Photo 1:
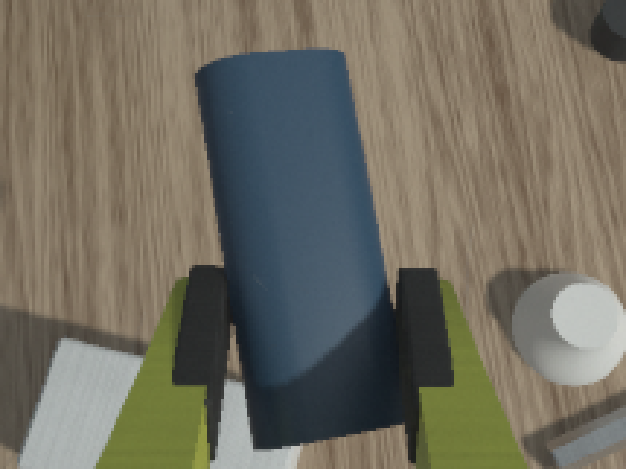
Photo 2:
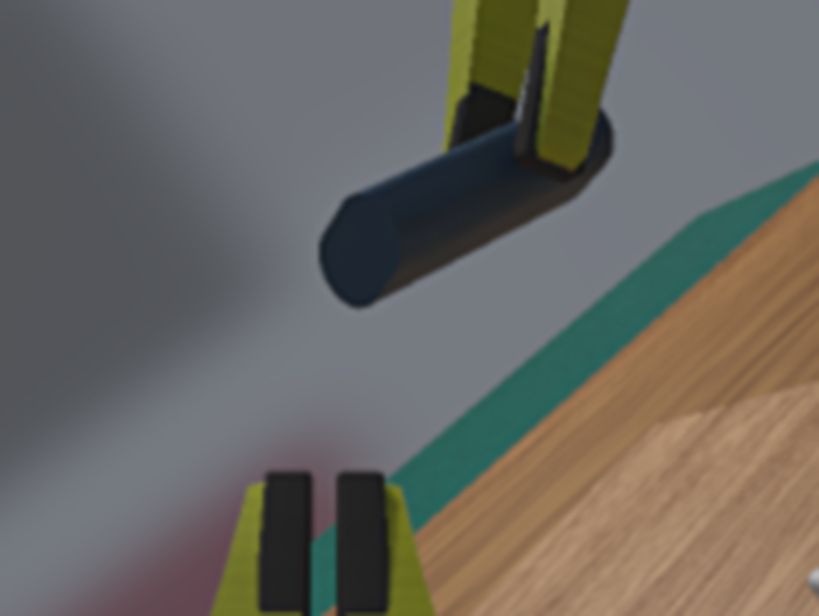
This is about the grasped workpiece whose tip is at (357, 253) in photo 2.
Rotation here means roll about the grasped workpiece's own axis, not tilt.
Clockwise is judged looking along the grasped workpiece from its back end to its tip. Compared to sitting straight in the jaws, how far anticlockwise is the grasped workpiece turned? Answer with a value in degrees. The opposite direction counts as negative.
-14
